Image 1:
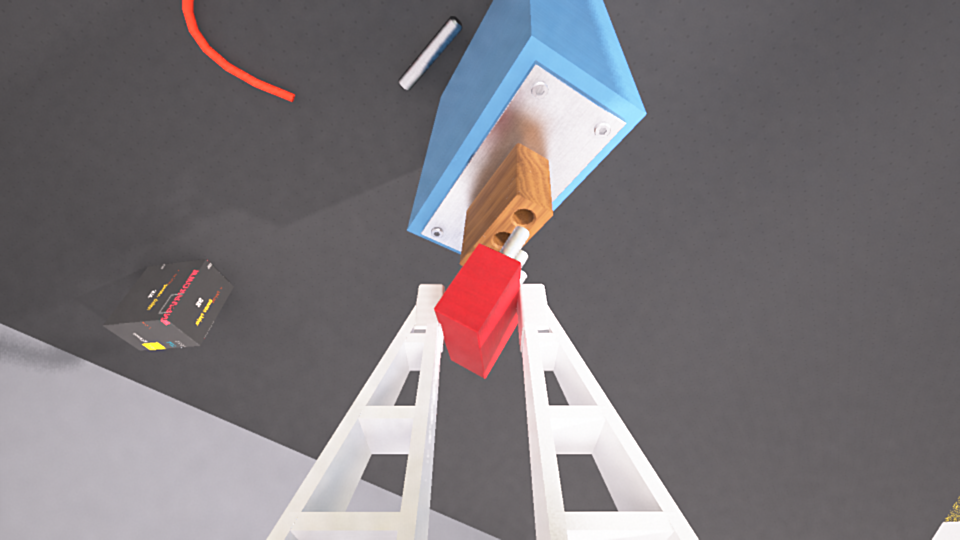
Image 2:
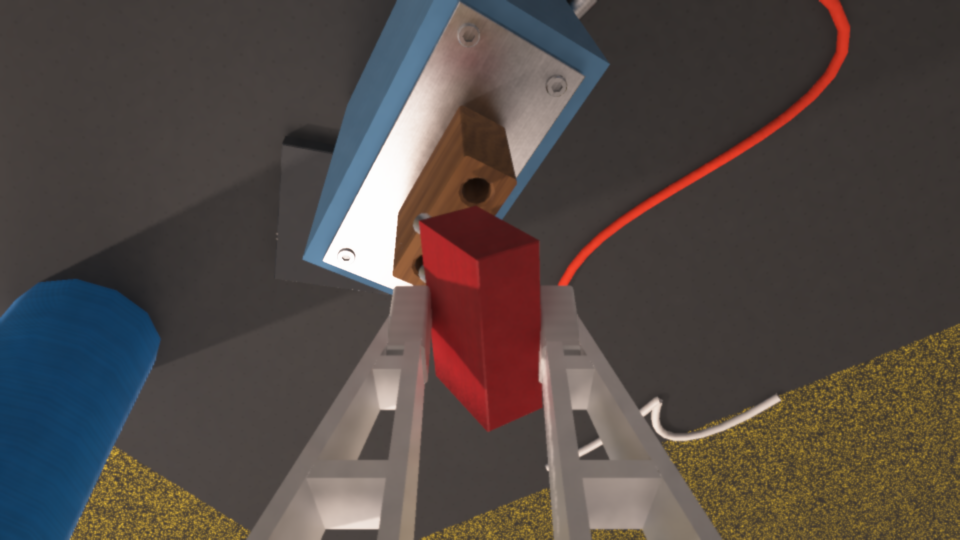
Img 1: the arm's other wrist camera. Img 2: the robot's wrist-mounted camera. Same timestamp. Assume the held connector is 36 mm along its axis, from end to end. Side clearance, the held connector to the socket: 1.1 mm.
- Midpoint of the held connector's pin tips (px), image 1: (521, 254)
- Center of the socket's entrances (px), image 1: (503, 240)
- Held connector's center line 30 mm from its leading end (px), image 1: (472, 331)
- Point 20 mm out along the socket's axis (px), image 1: (501, 285)
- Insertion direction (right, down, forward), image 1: [0.06, -0.74, 0.66]
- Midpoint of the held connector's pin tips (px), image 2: (428, 271)
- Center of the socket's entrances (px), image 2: (451, 230)
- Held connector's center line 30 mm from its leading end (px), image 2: (496, 327)
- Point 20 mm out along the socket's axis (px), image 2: (453, 281)
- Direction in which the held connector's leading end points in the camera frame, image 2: [-0.51, -0.35, 0.79]
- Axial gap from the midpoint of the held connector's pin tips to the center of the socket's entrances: 10.2 mm
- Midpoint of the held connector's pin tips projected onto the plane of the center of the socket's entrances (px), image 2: (428, 246)
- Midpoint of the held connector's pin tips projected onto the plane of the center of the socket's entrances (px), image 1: (521, 232)
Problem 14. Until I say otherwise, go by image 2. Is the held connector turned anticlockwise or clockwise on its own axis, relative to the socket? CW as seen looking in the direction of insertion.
Anticlockwise
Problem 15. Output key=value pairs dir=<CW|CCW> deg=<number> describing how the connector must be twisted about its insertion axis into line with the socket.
dir=CW deg=31
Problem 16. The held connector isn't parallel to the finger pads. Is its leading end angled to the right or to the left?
Left
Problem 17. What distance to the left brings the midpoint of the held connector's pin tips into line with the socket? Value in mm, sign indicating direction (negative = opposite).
-5.7
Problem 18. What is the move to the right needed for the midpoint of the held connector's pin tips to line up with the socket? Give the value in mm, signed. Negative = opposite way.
5.7
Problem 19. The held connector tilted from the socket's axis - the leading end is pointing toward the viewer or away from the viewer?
Away
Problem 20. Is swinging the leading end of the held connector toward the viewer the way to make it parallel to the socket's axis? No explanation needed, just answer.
Yes
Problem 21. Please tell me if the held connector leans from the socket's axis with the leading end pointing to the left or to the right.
Left
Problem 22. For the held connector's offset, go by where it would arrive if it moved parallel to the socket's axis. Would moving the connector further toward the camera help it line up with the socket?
Yes
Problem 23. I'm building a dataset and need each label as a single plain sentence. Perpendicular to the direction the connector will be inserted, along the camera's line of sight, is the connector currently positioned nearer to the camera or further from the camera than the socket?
It is positioned further from the camera.
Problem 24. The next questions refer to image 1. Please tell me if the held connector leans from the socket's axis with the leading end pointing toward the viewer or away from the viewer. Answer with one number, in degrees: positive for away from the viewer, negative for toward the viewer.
-11
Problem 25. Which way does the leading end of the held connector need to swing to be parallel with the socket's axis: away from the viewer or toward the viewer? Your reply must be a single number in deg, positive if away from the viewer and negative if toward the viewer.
11
